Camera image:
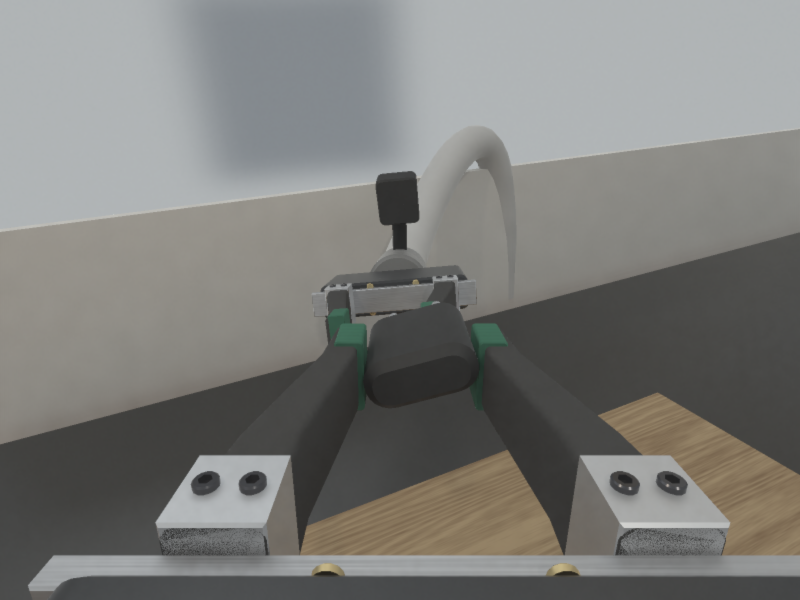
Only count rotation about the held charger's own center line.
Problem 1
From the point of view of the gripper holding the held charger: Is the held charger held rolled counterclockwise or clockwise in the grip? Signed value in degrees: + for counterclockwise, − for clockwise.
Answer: 17
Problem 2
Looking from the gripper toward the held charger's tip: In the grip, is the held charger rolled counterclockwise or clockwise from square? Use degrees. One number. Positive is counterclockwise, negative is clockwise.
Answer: 17
